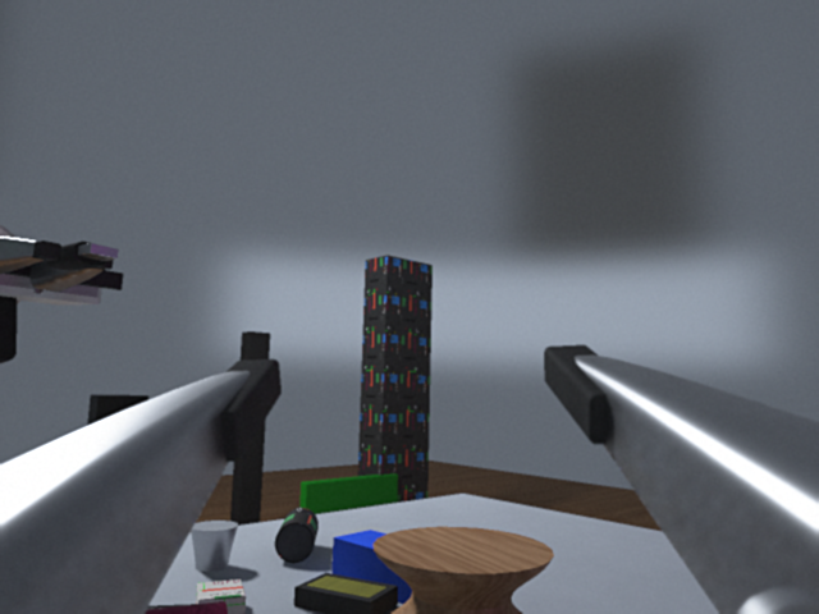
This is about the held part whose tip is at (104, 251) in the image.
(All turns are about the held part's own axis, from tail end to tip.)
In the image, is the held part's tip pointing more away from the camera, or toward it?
Toward
